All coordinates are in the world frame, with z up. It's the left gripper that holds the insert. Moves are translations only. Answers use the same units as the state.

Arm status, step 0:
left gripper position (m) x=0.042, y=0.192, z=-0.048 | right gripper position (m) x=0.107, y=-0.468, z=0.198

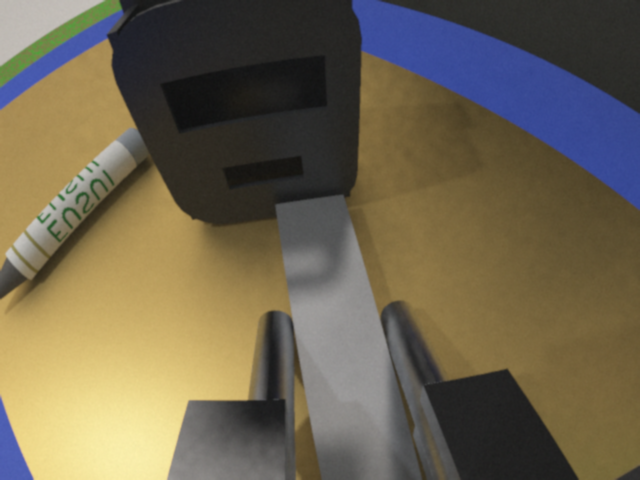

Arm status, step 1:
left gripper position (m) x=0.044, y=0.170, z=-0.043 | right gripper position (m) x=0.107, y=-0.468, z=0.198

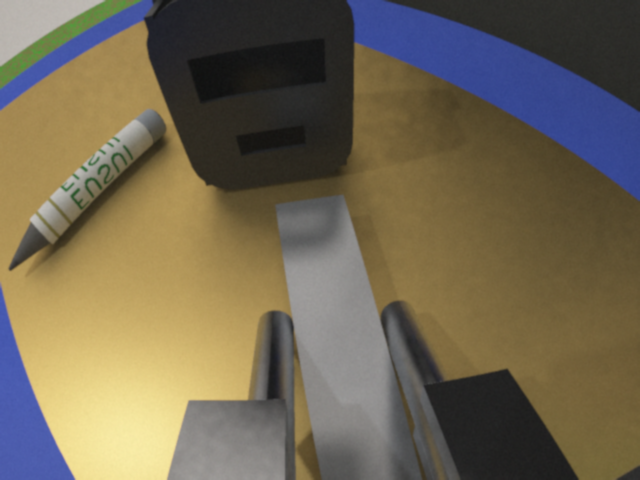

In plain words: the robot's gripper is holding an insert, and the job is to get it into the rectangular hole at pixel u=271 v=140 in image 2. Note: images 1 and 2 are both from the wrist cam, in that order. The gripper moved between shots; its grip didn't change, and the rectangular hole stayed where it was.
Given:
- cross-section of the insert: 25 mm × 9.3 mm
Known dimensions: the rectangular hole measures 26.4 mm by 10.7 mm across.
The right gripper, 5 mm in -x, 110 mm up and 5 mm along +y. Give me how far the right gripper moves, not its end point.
x=-0.005, y=0.005, z=0.110
